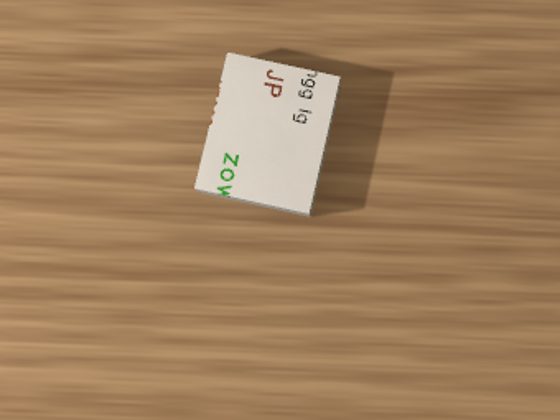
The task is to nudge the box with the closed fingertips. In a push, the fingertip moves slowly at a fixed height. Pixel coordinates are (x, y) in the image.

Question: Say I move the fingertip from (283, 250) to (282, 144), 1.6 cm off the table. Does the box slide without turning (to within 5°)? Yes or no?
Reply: No

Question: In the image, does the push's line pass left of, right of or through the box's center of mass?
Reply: Right of it

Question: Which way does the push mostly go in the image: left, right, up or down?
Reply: up
